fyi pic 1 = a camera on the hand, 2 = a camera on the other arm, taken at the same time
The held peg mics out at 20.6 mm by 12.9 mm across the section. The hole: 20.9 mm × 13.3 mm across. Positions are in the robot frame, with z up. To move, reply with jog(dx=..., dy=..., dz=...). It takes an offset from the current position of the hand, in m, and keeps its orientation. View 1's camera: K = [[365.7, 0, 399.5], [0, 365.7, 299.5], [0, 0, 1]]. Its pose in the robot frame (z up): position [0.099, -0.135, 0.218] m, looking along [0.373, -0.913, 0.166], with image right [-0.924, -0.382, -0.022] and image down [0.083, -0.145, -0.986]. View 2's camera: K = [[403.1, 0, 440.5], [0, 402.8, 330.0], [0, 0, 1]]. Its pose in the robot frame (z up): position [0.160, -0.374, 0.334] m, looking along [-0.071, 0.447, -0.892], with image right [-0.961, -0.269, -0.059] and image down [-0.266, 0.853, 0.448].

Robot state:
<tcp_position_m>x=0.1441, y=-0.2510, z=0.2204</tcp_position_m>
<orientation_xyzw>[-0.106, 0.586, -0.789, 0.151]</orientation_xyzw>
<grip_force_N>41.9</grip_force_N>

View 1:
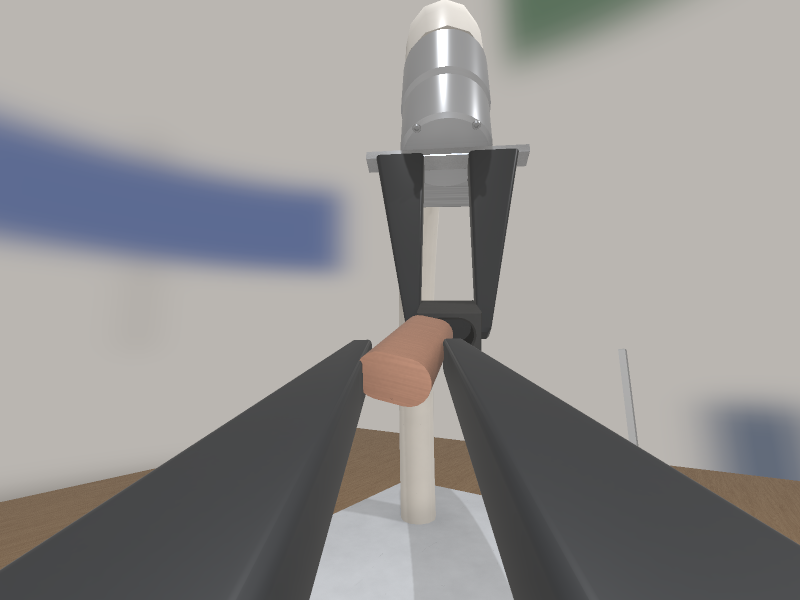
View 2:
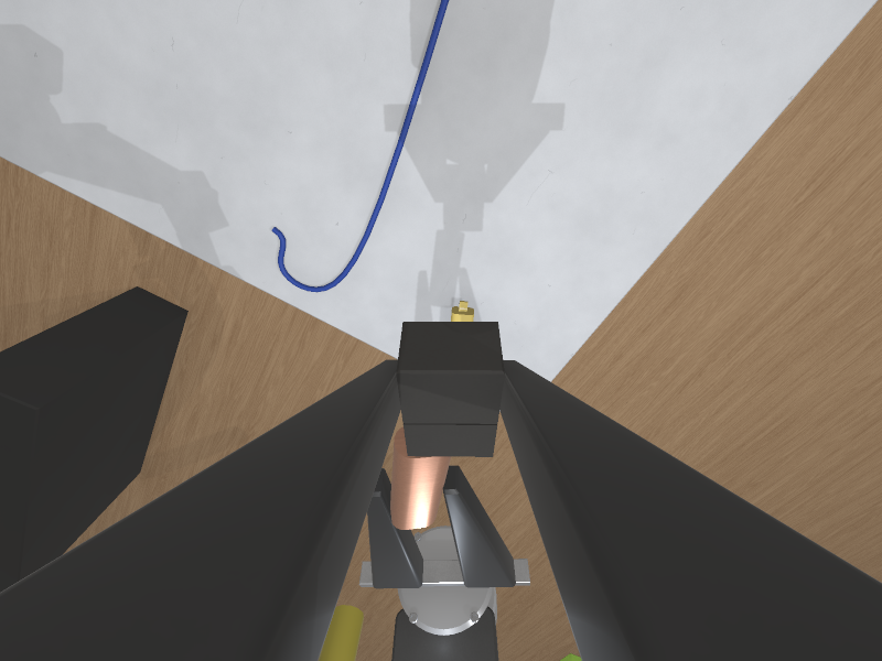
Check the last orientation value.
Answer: [-0.106, 0.586, -0.789, 0.151]
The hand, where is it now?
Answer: x=0.1441, y=-0.2510, z=0.2204
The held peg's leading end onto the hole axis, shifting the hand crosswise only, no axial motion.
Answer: jog(dx=-0.0081, dy=-0.0028, dz=-0.0020)
